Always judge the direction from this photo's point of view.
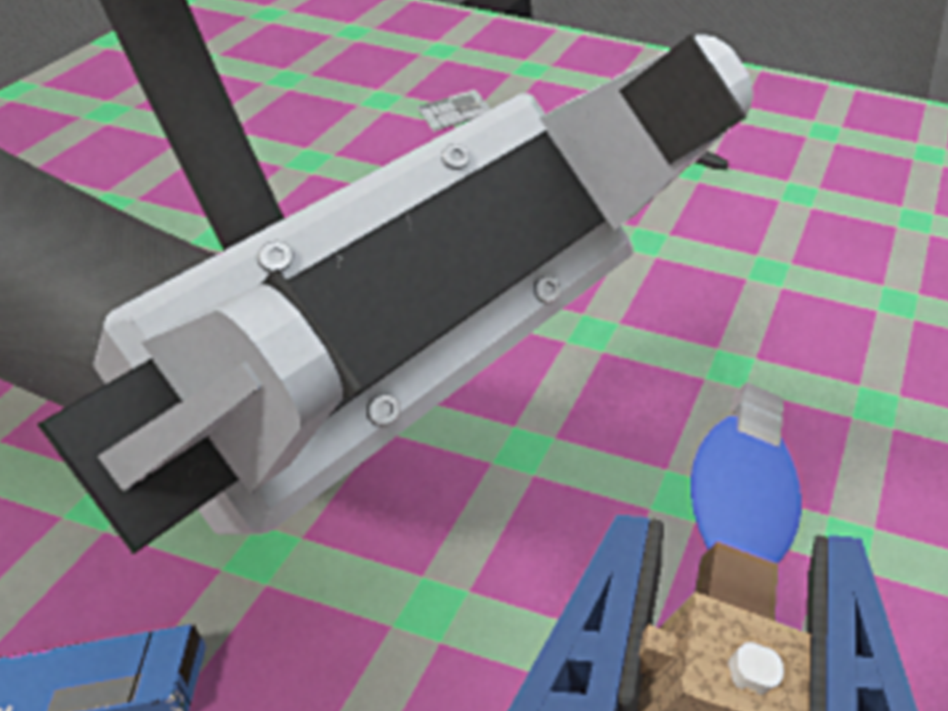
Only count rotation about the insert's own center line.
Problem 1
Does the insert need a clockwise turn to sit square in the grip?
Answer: No

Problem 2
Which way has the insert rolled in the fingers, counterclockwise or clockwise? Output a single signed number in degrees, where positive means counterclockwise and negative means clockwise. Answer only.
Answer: -24.5
